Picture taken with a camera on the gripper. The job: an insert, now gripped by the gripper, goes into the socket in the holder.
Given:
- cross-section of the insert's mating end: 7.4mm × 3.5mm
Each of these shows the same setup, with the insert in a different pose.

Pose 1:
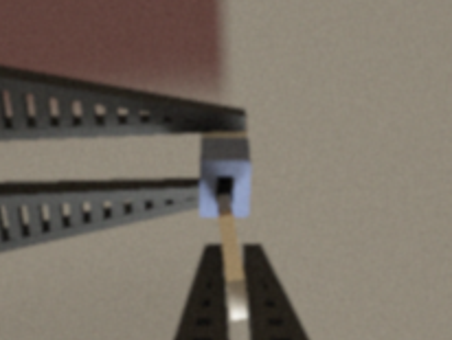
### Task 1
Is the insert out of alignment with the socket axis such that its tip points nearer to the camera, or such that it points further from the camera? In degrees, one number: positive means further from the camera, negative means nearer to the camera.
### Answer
0
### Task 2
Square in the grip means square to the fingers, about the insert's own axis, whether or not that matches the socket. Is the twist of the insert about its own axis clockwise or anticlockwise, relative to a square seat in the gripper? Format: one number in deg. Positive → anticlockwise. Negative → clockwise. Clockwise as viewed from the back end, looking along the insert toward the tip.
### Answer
8
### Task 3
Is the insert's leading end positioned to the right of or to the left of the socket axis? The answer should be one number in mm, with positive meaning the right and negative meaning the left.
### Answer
-0.2
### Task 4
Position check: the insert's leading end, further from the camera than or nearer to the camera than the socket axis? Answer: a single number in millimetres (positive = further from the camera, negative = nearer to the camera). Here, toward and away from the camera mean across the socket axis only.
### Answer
1.9
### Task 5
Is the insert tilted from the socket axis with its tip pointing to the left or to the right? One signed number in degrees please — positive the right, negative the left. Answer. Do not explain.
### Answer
-4
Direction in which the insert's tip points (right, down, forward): [-0.05, -0.60, 0.80]
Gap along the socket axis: 4.7 mm

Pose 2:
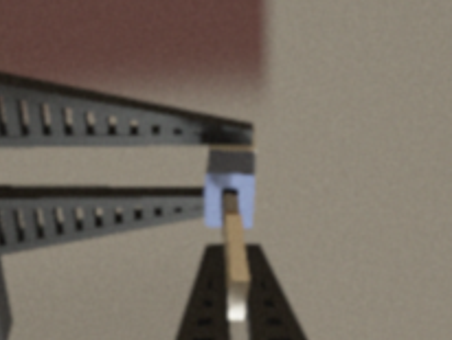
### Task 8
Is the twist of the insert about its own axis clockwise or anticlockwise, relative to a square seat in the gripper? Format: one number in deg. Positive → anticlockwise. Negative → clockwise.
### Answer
-5
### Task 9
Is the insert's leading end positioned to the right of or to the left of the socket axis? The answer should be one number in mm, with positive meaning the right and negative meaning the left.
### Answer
0.1
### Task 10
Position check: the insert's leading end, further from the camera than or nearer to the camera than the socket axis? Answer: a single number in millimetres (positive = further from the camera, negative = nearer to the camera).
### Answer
-4.3
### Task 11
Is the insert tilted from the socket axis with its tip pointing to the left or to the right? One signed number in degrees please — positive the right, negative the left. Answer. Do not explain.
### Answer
-5
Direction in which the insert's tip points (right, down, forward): [-0.01, -0.60, 0.80]
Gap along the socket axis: 8.5 mm

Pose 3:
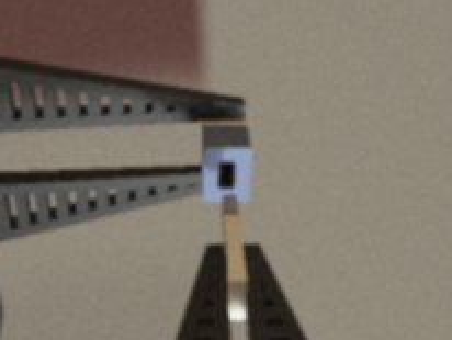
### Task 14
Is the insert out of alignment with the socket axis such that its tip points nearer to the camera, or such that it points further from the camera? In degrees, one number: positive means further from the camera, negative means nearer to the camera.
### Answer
0
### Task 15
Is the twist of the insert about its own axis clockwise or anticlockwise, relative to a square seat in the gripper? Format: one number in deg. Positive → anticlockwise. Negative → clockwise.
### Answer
0
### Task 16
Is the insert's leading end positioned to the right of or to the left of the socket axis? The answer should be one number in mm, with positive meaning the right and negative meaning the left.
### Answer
0.0
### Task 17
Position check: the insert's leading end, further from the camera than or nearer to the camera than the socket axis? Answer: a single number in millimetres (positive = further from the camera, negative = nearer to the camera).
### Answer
0.0
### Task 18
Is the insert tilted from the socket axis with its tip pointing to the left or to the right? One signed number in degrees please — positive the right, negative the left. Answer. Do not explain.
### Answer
0
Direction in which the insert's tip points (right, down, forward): [-0.01, -0.60, 0.80]
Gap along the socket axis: 13.9 mm
